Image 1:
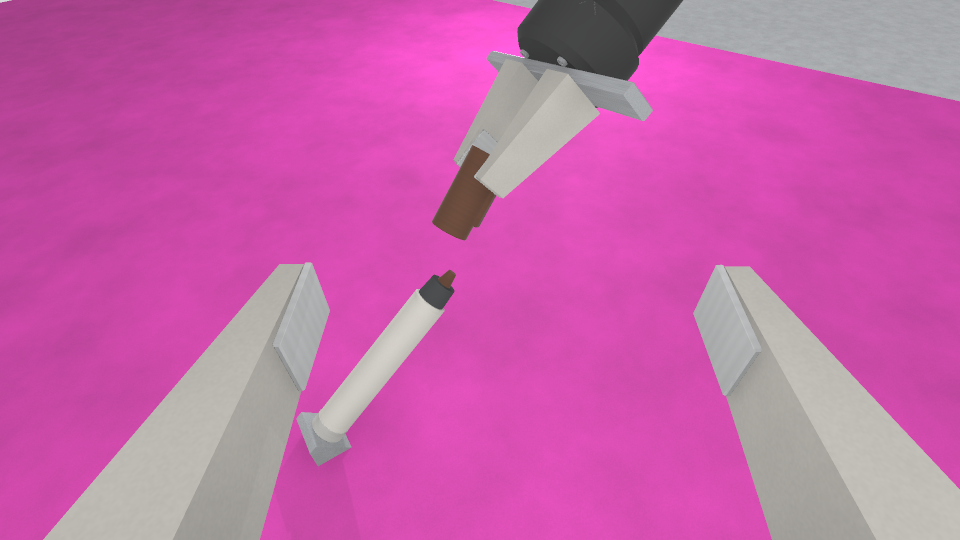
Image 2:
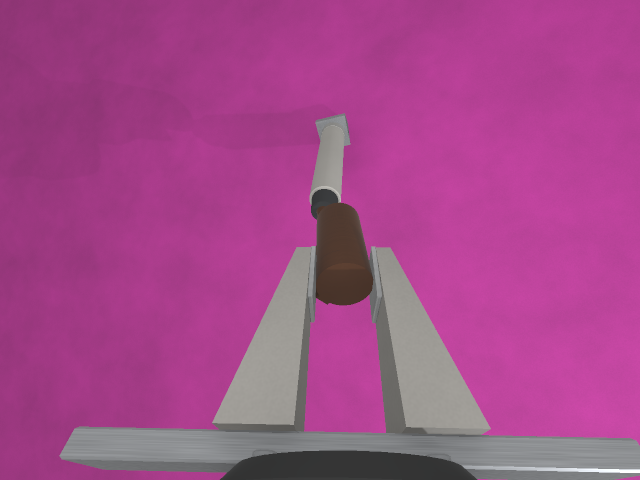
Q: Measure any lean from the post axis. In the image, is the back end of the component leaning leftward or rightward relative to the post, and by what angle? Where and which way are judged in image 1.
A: Leftward, 10°
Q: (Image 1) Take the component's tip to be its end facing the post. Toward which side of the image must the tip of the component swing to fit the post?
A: Left
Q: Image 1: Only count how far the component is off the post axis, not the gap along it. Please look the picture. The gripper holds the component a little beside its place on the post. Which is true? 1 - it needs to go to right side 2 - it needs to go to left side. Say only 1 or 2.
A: 1
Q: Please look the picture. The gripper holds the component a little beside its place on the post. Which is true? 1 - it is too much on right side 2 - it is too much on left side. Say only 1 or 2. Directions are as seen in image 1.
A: 2
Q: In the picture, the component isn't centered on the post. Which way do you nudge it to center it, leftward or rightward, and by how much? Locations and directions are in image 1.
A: Rightward, 15 mm
